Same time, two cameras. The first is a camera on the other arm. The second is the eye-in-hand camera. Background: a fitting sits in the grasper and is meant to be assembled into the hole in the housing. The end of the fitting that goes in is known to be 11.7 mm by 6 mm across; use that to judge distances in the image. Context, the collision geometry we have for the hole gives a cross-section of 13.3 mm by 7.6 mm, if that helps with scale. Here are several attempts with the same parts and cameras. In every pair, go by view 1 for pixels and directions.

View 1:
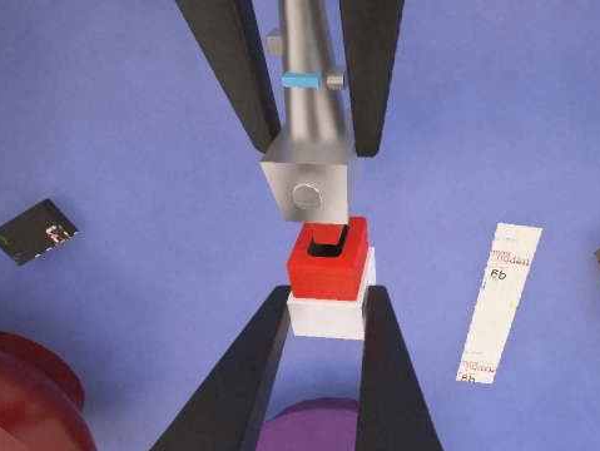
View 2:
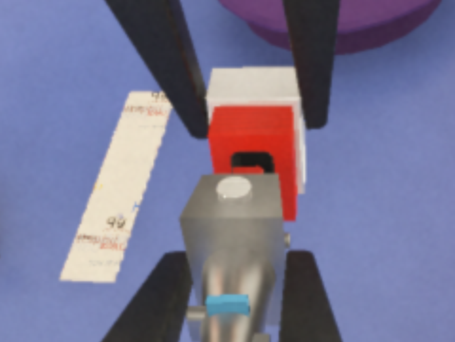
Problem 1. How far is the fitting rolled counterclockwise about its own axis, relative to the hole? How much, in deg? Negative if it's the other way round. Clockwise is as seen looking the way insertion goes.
0
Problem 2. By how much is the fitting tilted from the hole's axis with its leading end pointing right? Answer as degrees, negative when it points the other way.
0
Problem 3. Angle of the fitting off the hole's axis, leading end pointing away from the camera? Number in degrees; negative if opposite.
0
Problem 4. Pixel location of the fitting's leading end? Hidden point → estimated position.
[330, 231]
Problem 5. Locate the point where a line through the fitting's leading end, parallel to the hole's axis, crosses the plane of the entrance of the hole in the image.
[331, 239]

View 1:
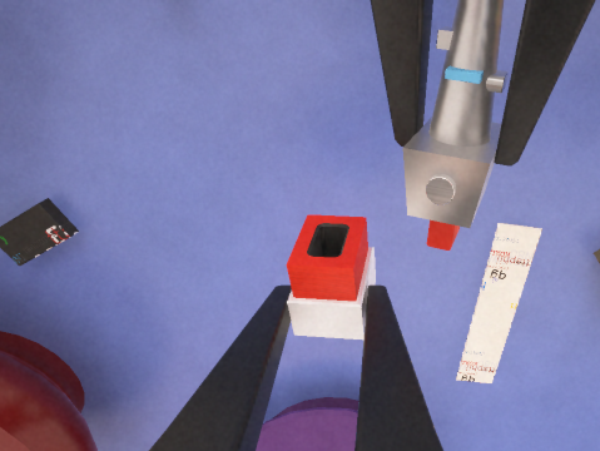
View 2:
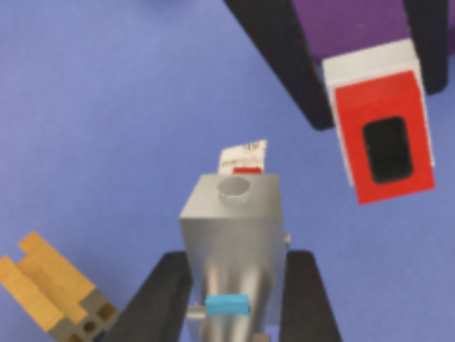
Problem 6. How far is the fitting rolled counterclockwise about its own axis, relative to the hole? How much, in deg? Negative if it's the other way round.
-12
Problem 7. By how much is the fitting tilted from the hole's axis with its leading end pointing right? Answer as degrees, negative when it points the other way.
-5
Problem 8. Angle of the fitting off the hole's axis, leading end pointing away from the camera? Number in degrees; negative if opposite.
-6
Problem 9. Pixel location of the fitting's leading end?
[443, 238]
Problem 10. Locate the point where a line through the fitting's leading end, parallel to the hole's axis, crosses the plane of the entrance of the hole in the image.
[442, 244]

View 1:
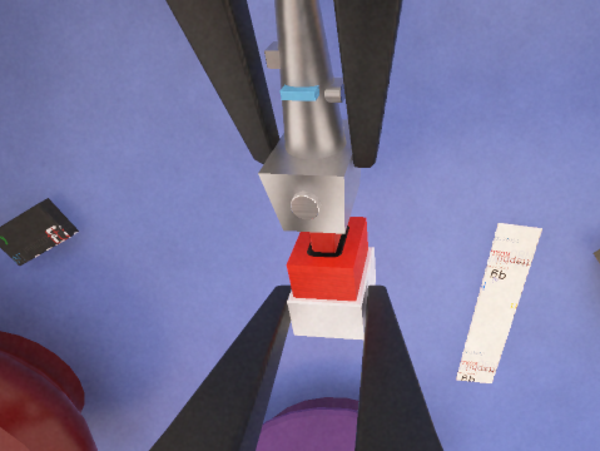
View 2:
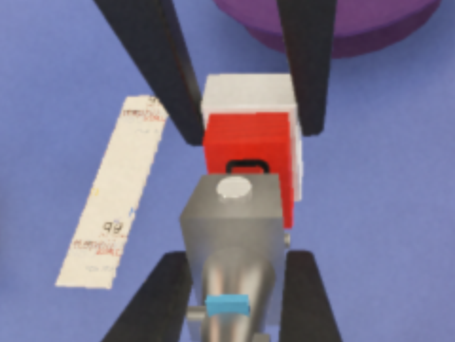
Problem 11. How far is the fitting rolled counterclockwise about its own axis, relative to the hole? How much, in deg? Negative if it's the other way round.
0
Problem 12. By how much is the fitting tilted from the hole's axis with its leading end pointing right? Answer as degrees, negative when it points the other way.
0
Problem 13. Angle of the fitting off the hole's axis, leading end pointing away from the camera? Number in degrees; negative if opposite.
0
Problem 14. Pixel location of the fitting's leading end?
[328, 239]
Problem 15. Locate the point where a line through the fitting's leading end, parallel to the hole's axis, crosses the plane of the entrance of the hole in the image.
[328, 239]
